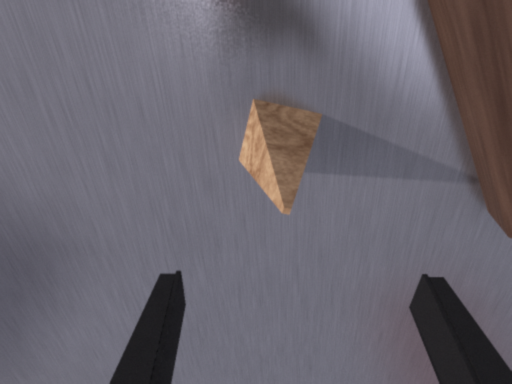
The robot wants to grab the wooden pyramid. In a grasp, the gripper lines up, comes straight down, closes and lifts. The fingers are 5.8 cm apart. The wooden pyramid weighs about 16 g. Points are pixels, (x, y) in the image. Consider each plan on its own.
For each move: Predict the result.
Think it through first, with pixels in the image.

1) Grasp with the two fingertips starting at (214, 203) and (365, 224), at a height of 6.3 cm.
Way in: clear.
Between the pads: nothing. They close 0.3 cm short of it.
Answer: The fingers miss it, and close on air.

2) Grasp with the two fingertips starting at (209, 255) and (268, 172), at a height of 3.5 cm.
Way in: a finger hits the wooden pyramid at (282, 213).
Answer: A finger hits the wooden pyramid on the way in.
